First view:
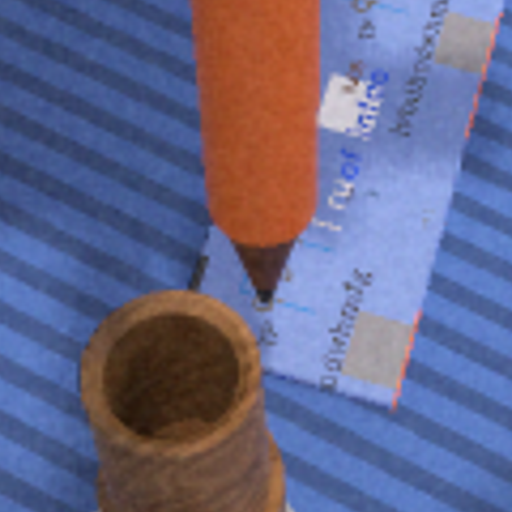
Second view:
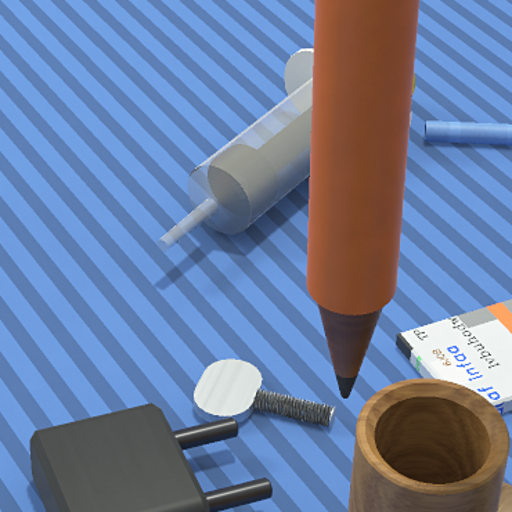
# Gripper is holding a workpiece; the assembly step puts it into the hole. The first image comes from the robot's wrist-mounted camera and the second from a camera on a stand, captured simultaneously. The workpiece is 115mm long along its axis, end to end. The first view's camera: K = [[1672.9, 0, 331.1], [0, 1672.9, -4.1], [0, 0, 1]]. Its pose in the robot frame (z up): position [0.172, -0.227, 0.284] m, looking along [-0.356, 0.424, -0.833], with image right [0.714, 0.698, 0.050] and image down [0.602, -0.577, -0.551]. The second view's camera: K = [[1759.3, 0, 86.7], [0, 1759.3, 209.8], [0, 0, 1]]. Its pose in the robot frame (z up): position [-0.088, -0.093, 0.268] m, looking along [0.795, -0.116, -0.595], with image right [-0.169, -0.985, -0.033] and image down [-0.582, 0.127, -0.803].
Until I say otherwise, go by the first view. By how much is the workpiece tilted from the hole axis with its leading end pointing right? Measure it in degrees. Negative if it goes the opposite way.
-1
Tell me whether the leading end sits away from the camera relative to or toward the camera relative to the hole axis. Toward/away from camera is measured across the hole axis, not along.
Away
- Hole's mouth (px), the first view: (169, 369)
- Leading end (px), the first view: (265, 300)
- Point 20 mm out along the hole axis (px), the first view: (156, 298)
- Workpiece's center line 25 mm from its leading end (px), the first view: (262, 199)
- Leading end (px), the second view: (345, 395)
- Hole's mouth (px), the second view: (433, 432)
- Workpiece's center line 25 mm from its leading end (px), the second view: (351, 283)
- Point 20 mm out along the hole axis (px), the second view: (445, 347)
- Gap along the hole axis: 7.0 mm
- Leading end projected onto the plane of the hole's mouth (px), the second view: (342, 424)
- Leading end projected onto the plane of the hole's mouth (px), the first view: (267, 325)
